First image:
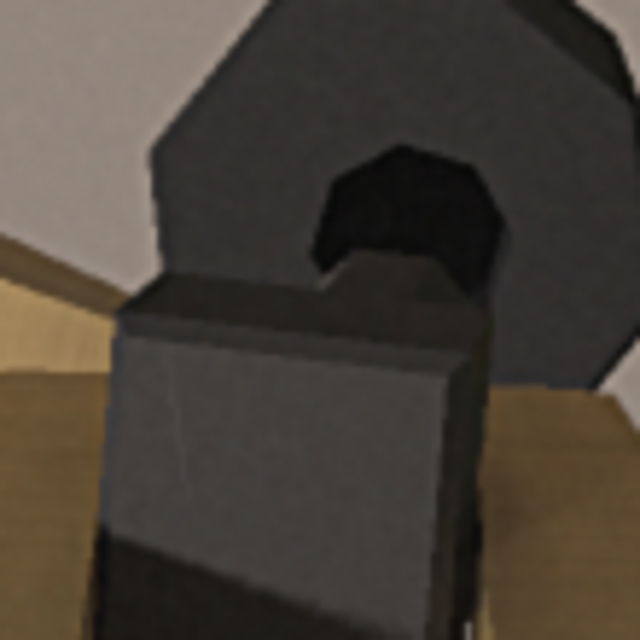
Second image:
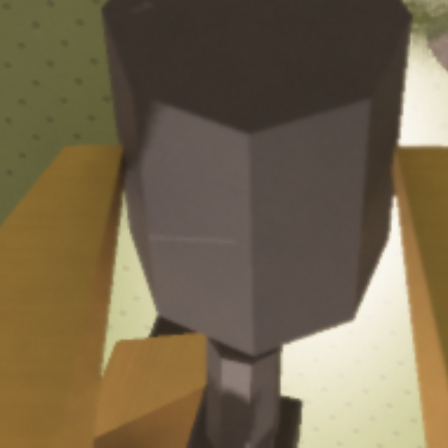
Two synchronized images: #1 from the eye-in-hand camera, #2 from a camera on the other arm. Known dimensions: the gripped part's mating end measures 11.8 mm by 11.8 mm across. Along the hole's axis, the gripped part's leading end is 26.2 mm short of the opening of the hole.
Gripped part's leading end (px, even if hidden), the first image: (390, 345)
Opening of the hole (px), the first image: (411, 245)
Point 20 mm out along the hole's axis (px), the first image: (401, 300)
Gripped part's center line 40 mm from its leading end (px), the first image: (274, 514)
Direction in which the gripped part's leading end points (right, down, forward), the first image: [0.18, -0.01, 0.98]
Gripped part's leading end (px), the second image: (245, 328)
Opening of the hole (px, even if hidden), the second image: (253, 232)
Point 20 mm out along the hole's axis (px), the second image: (255, 307)
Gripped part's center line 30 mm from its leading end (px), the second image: (242, 437)
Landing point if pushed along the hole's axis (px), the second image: (242, 231)
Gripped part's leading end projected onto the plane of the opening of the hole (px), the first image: (403, 267)
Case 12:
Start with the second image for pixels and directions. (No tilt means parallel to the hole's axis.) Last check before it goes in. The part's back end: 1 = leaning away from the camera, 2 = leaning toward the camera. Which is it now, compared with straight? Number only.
2
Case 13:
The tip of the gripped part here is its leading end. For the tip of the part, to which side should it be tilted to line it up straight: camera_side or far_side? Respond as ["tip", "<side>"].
["tip", "camera_side"]
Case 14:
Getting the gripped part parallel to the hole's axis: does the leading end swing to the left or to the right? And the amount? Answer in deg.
Left, 2 deg
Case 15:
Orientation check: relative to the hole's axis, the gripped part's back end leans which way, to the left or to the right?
Left
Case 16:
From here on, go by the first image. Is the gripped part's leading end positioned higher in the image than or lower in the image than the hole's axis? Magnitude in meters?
Lower, 0.002 m
